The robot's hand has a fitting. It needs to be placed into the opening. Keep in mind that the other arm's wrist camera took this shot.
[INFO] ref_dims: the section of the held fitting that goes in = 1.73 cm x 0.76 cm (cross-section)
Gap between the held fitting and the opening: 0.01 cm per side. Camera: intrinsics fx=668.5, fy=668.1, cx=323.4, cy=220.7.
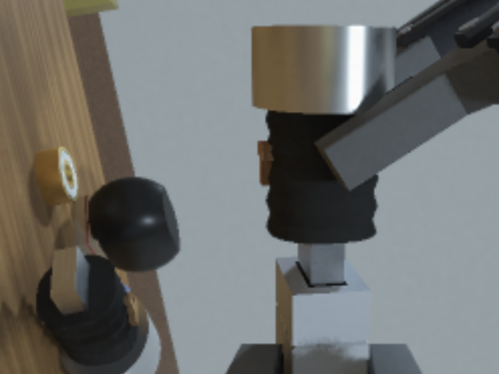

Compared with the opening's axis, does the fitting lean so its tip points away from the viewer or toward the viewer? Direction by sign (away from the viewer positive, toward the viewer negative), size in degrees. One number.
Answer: 0

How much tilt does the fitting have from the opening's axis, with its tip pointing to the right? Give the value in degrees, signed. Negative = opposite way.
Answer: 0

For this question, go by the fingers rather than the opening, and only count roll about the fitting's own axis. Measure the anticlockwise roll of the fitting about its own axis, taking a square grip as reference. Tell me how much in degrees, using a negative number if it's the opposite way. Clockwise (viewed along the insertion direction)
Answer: 0

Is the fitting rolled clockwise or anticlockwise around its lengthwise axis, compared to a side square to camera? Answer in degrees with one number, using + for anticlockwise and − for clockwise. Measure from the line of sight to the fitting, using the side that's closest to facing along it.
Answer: 12

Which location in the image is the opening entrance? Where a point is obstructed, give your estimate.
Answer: (319, 272)

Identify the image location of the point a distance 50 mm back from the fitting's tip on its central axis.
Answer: (322, 55)

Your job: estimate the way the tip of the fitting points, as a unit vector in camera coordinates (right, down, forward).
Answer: [-0.01, 0.97, 0.25]

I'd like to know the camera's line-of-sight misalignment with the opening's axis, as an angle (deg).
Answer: 71 degrees

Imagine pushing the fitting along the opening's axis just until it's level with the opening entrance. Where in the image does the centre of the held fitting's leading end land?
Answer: (319, 272)
